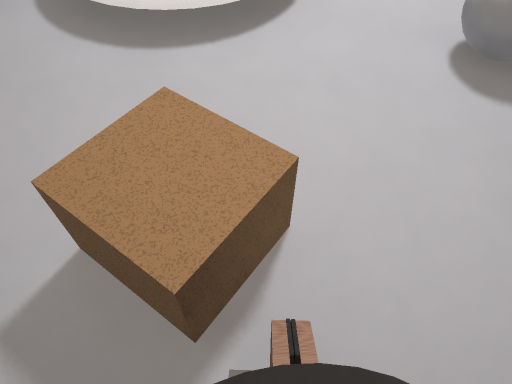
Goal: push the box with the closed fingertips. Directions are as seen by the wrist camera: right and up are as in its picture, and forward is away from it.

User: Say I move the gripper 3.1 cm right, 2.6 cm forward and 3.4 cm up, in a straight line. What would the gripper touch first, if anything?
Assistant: Nothing
